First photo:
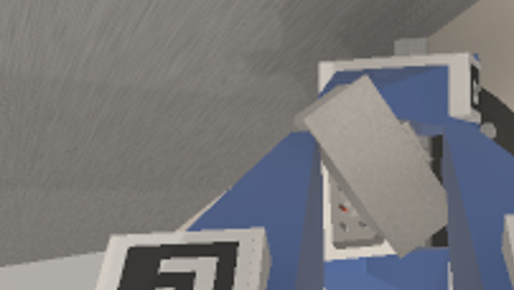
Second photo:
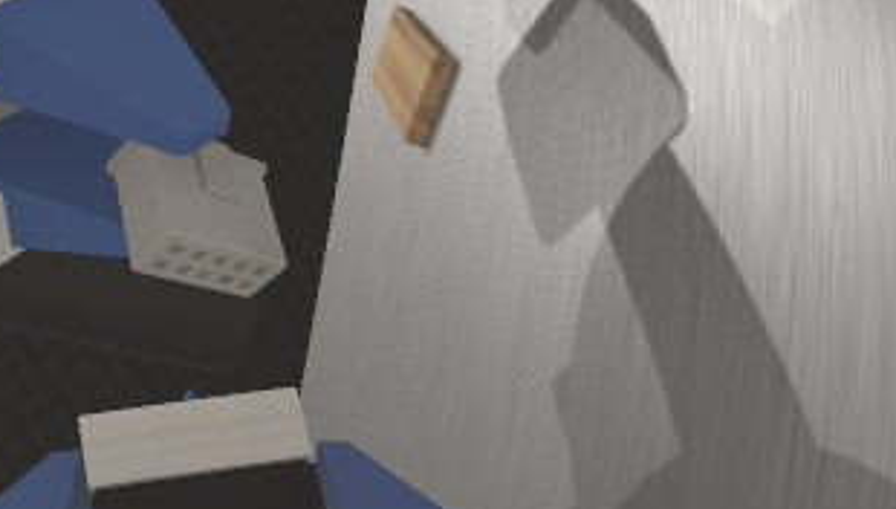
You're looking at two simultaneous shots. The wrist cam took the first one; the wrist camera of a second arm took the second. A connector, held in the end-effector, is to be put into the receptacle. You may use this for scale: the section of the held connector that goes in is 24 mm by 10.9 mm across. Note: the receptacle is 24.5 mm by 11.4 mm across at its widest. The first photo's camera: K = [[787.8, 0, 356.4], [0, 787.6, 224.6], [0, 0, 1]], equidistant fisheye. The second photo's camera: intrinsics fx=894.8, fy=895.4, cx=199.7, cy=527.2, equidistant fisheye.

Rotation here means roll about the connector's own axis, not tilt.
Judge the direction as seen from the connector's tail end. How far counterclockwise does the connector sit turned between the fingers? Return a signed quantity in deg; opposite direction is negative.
+32
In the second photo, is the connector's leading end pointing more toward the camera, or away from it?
toward
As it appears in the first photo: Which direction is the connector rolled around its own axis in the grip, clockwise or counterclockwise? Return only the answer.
counterclockwise
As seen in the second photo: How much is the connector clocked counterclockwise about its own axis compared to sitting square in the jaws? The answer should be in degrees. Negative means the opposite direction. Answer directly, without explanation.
-32
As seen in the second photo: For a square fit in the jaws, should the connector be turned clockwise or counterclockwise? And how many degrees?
counterclockwise, 32 degrees
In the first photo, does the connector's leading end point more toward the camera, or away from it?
away
